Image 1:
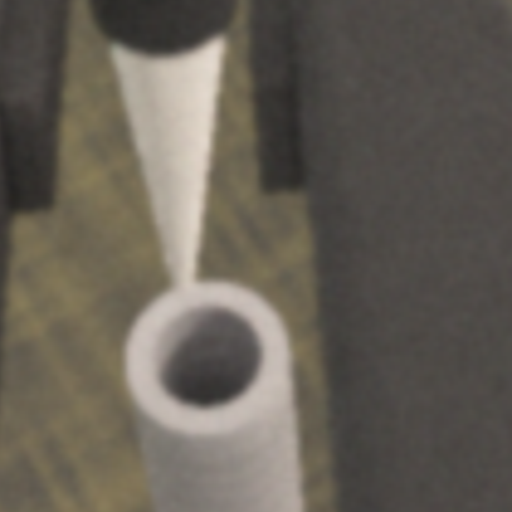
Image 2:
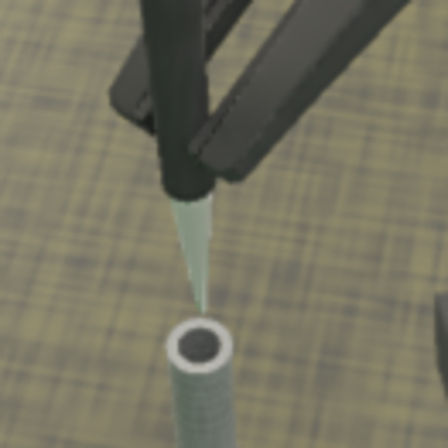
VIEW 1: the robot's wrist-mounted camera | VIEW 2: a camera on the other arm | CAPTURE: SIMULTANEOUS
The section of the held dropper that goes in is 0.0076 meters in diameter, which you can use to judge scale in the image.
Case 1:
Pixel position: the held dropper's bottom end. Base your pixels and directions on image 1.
(182, 280)
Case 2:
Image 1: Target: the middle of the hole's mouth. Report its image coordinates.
(207, 355)
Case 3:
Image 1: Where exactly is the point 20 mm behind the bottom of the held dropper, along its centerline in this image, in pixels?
(172, 129)
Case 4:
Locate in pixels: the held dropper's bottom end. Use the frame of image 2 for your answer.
(202, 309)
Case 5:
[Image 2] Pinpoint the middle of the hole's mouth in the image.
(199, 345)
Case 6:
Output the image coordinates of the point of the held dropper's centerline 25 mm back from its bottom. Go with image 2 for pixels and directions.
(193, 221)
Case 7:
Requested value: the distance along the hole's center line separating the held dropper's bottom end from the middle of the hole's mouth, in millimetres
12.3 mm
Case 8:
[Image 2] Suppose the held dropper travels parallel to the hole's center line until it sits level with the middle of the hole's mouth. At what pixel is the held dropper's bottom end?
(204, 347)
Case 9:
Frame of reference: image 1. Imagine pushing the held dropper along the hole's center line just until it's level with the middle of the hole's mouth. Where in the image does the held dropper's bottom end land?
(194, 361)
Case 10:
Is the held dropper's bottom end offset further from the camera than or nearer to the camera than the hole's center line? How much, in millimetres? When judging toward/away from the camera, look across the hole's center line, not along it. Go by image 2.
Nearer, 0.4 mm
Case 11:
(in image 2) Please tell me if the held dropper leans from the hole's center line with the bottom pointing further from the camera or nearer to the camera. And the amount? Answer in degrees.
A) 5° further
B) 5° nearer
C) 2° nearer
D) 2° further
C
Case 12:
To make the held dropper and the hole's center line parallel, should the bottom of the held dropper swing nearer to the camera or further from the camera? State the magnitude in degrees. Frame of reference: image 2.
Further, 2°
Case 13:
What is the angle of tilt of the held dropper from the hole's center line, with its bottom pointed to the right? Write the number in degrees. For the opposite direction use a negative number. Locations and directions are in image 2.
1
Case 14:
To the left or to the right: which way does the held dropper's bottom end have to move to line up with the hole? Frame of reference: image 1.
Right
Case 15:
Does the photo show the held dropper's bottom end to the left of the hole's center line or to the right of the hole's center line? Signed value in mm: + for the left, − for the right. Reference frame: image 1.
1.0
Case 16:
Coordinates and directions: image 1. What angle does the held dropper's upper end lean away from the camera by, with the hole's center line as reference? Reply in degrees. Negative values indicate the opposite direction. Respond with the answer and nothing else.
-1
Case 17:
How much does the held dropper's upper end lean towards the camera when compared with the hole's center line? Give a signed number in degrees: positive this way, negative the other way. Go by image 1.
1
